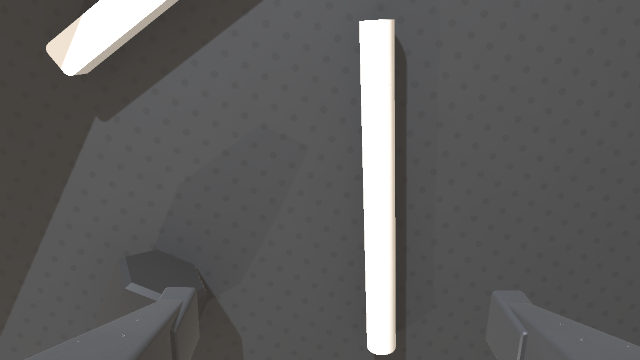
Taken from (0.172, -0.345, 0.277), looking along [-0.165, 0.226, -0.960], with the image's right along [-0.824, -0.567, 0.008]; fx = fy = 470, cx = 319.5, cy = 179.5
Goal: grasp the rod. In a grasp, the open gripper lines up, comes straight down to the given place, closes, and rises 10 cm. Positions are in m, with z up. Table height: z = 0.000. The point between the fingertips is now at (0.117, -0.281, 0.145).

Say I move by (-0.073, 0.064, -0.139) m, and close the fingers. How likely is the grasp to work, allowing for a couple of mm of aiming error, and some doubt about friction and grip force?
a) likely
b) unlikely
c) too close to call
a

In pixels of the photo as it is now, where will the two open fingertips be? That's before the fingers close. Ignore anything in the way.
(295, 322) and (435, 323)

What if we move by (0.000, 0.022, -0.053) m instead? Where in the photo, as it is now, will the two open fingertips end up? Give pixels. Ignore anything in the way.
(201, 283) and (412, 285)

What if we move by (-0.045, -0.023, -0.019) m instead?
(352, 299) and (607, 302)

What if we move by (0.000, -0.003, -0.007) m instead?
(208, 294) and (487, 297)

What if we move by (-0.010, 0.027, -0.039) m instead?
(209, 320) and (431, 322)

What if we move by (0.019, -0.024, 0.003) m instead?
(182, 227) and (494, 231)

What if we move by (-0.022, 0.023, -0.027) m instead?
(233, 344) and (468, 347)
